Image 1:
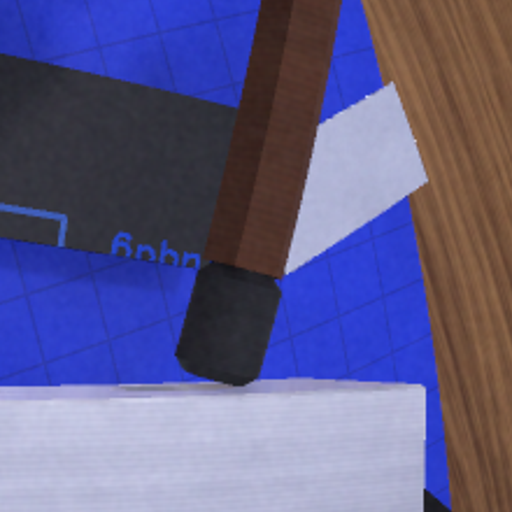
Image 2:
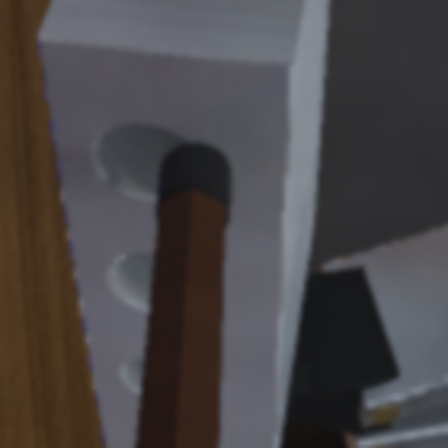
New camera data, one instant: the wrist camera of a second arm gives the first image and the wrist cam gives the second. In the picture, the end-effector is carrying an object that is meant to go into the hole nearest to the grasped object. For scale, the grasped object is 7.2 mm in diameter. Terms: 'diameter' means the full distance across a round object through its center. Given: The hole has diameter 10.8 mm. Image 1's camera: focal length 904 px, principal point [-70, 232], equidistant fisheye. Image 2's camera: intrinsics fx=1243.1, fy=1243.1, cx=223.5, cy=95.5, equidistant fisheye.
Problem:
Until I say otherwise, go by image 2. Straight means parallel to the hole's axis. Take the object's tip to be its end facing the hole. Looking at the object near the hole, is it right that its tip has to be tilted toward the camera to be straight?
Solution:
Yes
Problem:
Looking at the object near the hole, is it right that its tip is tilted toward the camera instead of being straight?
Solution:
No
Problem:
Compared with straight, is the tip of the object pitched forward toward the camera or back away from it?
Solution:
The tip is pitched back away from the camera.
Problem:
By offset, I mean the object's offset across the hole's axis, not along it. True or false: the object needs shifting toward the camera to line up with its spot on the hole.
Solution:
False
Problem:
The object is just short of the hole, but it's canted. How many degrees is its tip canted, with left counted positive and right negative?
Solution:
+5°
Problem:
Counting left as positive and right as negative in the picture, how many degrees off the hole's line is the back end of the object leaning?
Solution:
-5°
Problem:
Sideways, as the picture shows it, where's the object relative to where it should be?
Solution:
Too far right
